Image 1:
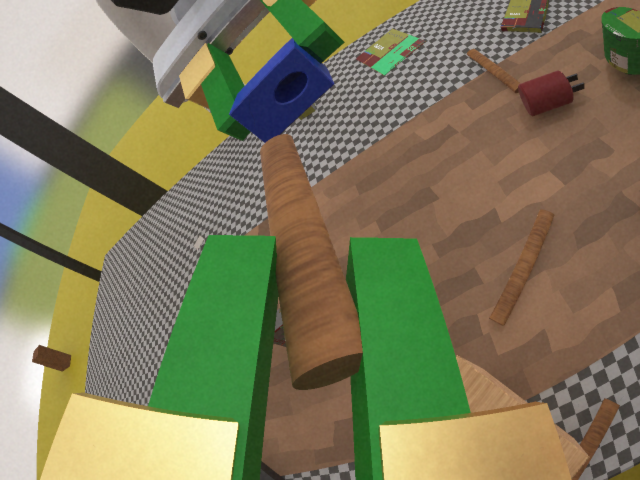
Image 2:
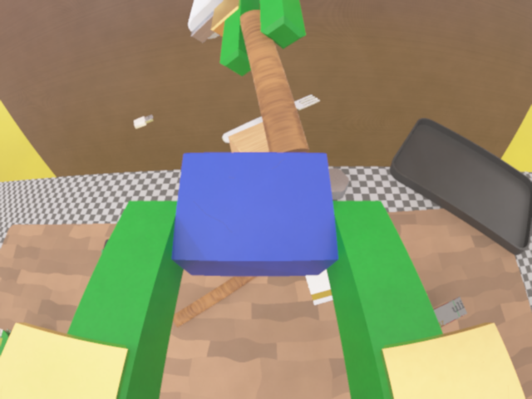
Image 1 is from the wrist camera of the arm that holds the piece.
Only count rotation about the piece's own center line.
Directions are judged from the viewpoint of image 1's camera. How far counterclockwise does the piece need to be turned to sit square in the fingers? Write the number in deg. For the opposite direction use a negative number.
-28

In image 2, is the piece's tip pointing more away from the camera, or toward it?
toward

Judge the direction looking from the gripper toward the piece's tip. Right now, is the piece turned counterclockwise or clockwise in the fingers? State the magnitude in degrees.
counterclockwise, 28°

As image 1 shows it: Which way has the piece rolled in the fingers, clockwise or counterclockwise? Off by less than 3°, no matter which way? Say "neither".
counterclockwise

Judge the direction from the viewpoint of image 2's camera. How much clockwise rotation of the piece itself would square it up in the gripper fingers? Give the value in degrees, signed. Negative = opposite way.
-28
